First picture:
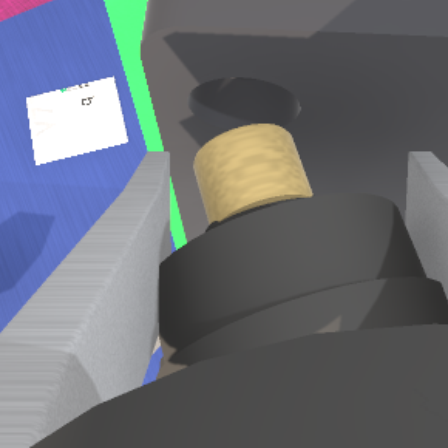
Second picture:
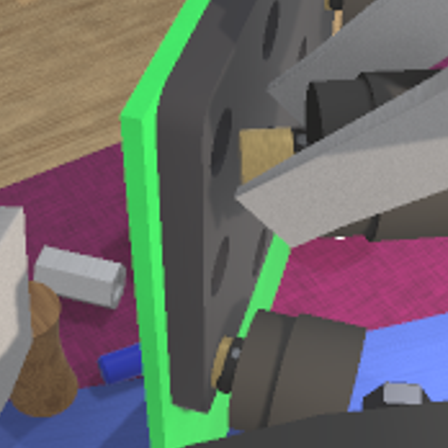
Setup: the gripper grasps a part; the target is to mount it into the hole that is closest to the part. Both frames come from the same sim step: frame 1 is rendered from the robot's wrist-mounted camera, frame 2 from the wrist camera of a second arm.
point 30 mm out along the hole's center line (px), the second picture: [329, 165]
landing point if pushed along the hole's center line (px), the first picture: [244, 122]
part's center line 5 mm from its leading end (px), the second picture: [258, 162]
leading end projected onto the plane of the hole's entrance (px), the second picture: [221, 159]
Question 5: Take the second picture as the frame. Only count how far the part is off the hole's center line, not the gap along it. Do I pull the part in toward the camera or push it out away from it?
Pull it in toward the camera, 4.5 mm.
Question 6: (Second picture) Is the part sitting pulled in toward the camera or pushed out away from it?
Pushed out away from the camera, 4.5 mm.
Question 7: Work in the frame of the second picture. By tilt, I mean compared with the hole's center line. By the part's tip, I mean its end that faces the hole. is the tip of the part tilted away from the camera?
no
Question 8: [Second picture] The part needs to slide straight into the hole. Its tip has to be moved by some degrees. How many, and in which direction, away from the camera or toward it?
13.7 degrees, away from the camera.
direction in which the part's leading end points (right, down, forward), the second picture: [-1.00, 0.05, -0.03]
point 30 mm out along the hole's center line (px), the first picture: [230, 273]
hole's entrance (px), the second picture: [221, 142]
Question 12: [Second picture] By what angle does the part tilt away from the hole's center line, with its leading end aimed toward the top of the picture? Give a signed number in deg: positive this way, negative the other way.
-15.0
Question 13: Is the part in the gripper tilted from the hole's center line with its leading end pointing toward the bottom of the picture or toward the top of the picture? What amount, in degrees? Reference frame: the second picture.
15.0 deg down
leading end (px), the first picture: [242, 150]
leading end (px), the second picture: [240, 163]
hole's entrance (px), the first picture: [243, 106]
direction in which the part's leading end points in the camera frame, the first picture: [-0.27, -0.80, 0.53]
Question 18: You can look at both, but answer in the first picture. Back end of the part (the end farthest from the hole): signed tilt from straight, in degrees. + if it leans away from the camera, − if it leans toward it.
-2.6°
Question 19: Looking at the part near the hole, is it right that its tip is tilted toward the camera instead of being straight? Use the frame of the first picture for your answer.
No
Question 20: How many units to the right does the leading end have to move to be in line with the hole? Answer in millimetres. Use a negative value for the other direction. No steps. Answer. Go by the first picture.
-0.3
